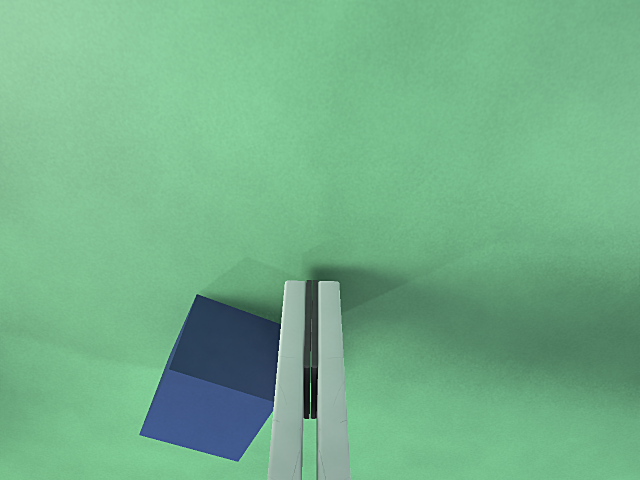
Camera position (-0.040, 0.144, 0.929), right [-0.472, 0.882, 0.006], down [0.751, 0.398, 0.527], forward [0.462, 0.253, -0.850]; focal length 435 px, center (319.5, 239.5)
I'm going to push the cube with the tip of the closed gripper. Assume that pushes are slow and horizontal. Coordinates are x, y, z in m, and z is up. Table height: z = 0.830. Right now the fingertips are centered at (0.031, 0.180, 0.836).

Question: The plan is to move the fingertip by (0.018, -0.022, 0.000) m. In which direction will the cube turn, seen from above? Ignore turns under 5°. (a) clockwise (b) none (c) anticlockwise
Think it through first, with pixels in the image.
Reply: The push goes from (311, 306) to (212, 321).
In the image, it goes mostly left.
The center of mass is at (217, 376). Projected to the push's height, it's at (222, 356).
The push's line passes above the center of mass.
Pushing left, above the center of mass, turns it counterclockwise.
Answer: c
